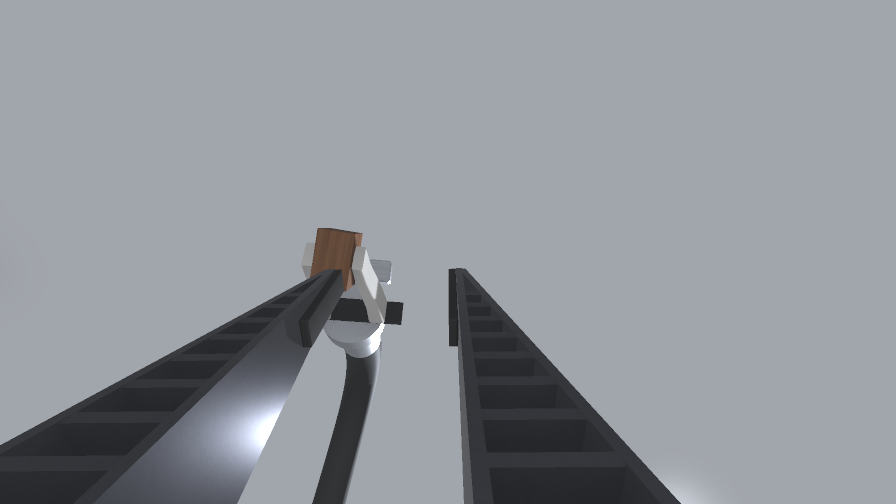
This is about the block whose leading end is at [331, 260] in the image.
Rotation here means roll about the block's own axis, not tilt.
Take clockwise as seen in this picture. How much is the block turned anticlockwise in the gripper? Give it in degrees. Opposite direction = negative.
-5
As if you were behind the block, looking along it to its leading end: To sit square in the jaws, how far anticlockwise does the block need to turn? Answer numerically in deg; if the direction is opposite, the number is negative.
-5
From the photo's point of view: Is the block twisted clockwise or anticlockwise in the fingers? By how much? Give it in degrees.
5 degrees clockwise
